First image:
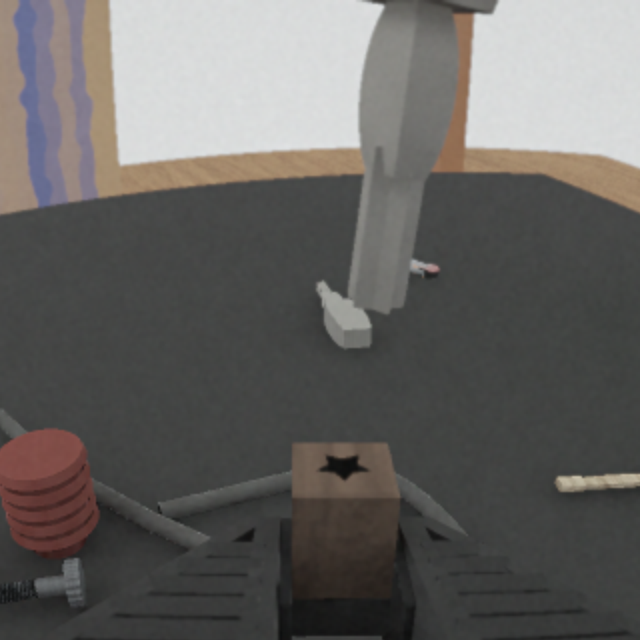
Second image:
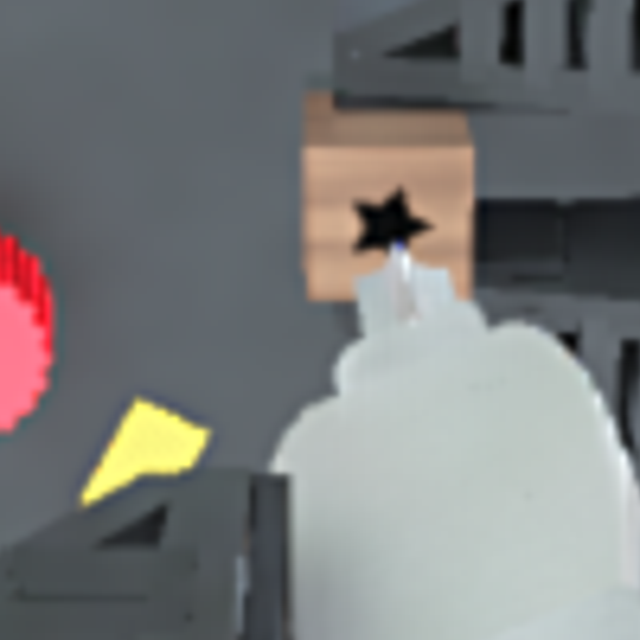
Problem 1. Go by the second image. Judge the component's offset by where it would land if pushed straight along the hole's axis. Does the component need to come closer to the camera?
No.

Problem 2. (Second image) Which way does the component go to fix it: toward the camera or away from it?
Away from the camera, 2.9 mm.

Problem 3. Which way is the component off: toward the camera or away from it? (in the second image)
Toward the camera, 2.9 mm.

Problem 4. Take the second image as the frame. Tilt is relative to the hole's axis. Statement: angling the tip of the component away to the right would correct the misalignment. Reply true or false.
true

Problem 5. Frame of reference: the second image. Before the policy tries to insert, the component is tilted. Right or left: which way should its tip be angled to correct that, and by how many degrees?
Right, 2 degrees

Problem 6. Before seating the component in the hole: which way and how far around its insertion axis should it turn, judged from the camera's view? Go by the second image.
clockwise 23°

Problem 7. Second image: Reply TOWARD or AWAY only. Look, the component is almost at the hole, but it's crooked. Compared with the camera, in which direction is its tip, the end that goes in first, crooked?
AWAY
